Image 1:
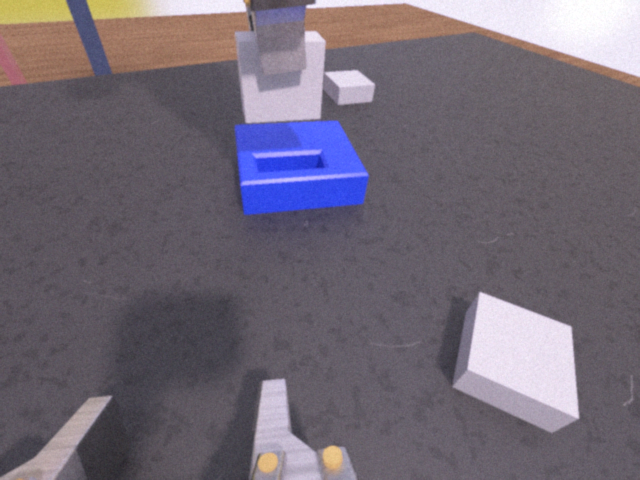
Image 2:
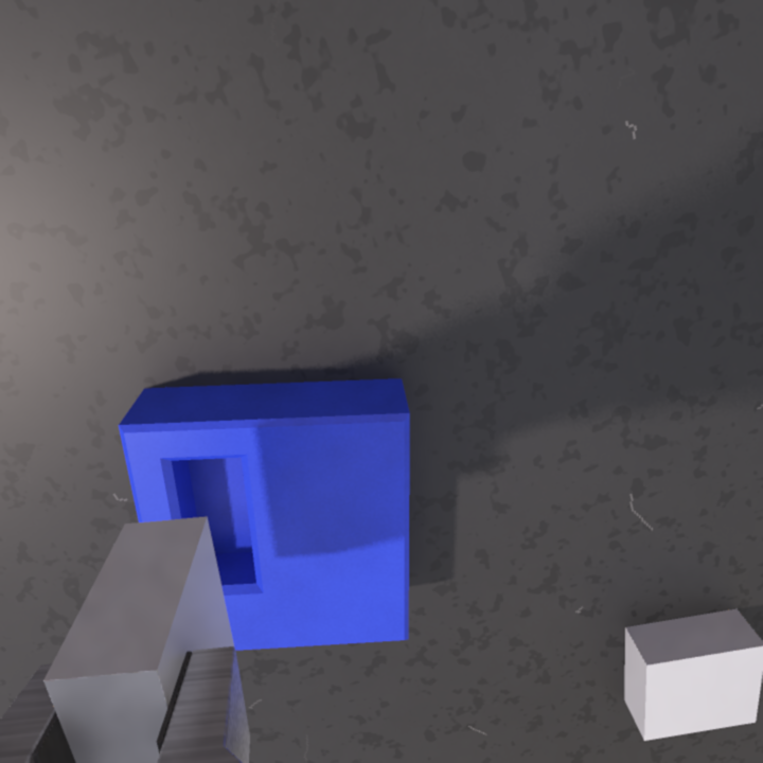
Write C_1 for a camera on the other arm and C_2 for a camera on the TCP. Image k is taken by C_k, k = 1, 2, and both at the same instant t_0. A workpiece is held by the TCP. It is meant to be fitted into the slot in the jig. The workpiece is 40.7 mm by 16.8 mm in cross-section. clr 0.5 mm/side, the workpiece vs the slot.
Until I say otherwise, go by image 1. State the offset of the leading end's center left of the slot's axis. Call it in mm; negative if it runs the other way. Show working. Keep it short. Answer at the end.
Leading end at [281, 114], slot at [290, 160]
Gap along the axis ≈ 30.4 mm
Pushed straight in, it lands at [282, 161]
Its miss has a component of 8.5 px left
Scale that way ≈ 1.6 px/mm
Offset = 8.5 / 1.6 = 5.3 mm
So: 5.3

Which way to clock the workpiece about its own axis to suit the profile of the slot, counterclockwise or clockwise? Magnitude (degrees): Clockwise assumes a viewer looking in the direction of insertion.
3° clockwise

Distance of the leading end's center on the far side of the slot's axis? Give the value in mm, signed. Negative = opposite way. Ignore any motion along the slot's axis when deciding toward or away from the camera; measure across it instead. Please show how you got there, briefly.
Image 1: leading end at [281, 114], slot at [290, 160]
Image 2: leading end at [184, 595], slot at [214, 529]
Let g be the gap along the axis, d the offset away from image 1's camera, and s the offset to the right in image 1
s ≈ -5.3 mm
In image 1 it looks 25.2 mm out along the axis: 0.85 g + 0.53 d + 0.01 s = 25.2
In image 2 it looks -2.2 mm across the axis (right is positive): 0.98 d + 0.2 s = -2.2
Solving: g = 30.4 mm, d = -1.2 mm
So: -1.2

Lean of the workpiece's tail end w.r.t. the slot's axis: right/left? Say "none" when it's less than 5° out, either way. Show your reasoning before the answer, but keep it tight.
Leading end at [281, 114]
20 mm back along its center line: [280, 76]
If it were straight, that would be at [280, 76]
The difference has a component of 0.0 px right
At about 1.95 px/mm, that's 0.0 / 1.95 = 0.0 mm
Its tail end leans asin(0.0 / 20) = 0° that way
So: none

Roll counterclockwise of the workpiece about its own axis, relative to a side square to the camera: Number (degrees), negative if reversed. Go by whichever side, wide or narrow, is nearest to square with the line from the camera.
10
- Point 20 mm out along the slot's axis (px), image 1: [290, 130]
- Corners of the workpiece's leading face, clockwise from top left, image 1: [242, 109], [312, 106], [320, 118], [246, 123]
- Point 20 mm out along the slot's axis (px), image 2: [199, 581]
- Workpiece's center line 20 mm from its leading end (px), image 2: [160, 671]
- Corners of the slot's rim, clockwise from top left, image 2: [169, 464], [240, 461], [255, 588], [191, 591]
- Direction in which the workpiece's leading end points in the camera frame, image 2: [-0.06, -0.40, 0.91]
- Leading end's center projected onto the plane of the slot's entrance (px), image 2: [210, 513]
